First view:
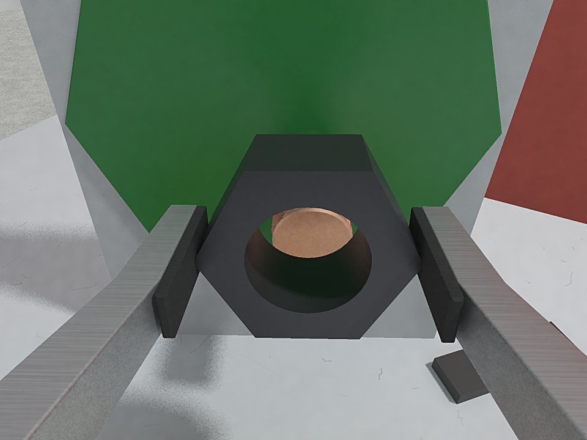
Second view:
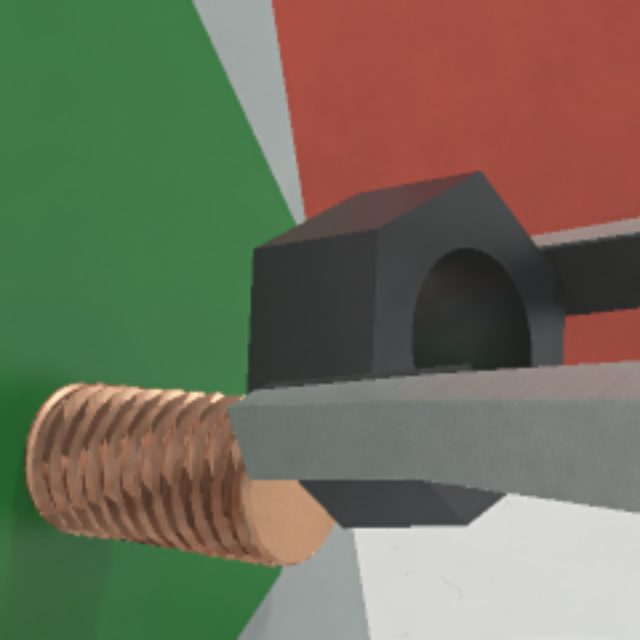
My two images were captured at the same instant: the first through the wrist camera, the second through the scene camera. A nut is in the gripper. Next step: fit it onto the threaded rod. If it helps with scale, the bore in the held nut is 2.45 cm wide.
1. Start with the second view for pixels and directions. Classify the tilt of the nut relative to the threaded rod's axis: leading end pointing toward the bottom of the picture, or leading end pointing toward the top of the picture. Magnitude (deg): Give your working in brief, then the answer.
Leading end at [348, 360]
20 mm back along its center line: [471, 347]
If it were straight, that would be at [479, 369]
The difference has a component of 21.1 px toward the top of the picture
At about 8.1 px/mm, that's 21.1 / 8.1 = 2.6 mm
Its tail end leans asin(2.6 / 20) = 7° that way, so its leading end points toward the bottom of the picture
=> Down, 7°
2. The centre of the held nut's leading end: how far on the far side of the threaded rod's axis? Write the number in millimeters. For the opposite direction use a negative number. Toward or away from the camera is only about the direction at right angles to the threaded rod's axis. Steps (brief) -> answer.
The second view: leading end at [348, 360], threaded rod at [299, 485]
The first view: leading end at [308, 213], threaded rod at [312, 241]
Let g be the gap along the axis, d the offset away from the second view's camera, and s the offset downward in the second view
s ≈ -17.6 mm
In the second view it looks 4.2 mm out along the axis: 0.8 g + 0.6 d + 0.02 s = 4.2
In the first view it looks -0.7 mm across the axis (right is positive): 0.87 d - 0.49 s = -0.7
Solving: g = 13.7 mm, d = -10.7 mm
=> -10.7
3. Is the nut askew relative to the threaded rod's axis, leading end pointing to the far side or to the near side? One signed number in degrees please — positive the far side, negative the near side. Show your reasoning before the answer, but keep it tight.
If it were straight, the nut would be seen about 55° from end-on
It's seen about 50° from end-on
Its tail end leans 55 - 50 = 5° to the near side, so its leading end points to the far side
=> +5
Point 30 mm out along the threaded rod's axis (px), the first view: [316, 326]
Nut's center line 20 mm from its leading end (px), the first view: [307, 262]
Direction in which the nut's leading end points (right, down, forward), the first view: [0.03, -0.48, 0.87]
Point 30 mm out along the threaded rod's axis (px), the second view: [482, 509]
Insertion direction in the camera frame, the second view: [-0.76, -0.12, 0.64]
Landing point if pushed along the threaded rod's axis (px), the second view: [265, 354]
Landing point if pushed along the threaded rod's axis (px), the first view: [306, 181]
